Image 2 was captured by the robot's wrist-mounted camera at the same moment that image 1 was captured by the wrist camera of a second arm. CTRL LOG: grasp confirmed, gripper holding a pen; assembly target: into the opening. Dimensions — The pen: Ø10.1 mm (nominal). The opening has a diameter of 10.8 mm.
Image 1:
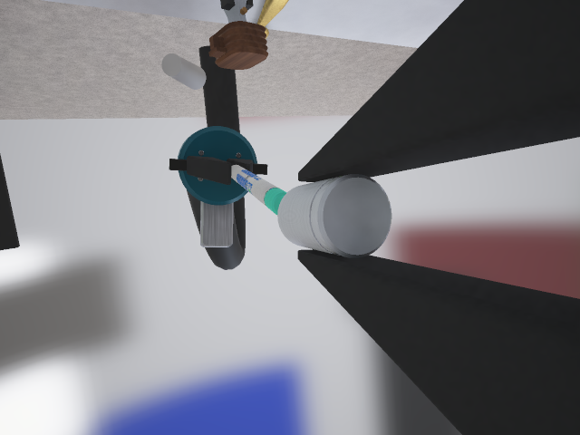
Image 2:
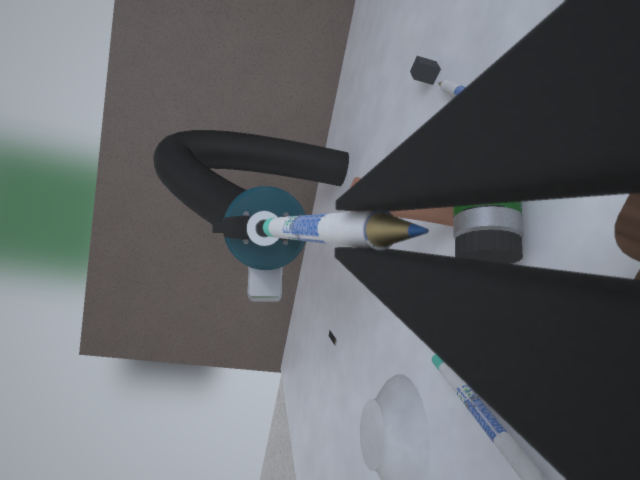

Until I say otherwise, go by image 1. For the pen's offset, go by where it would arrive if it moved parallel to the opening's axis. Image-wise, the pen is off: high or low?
High

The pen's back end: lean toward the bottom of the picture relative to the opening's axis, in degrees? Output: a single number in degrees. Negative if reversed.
-13.7

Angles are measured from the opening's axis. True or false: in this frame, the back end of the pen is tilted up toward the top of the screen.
True
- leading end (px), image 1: [283, 204]
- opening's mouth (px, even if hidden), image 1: [307, 215]
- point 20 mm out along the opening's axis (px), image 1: [287, 215]
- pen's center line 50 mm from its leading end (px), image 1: [255, 185]
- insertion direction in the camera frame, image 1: [0.33, 0.01, -0.94]
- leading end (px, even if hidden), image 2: [272, 227]
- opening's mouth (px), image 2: [264, 228]
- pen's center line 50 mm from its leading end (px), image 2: [302, 228]
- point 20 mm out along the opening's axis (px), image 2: [263, 228]
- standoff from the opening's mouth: 26.7 mm
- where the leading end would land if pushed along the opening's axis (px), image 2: [271, 227]
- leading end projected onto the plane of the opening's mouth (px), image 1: [309, 202]

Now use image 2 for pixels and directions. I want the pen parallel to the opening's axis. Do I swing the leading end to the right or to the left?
right

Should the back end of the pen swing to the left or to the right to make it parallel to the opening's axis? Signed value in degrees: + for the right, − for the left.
-13.7
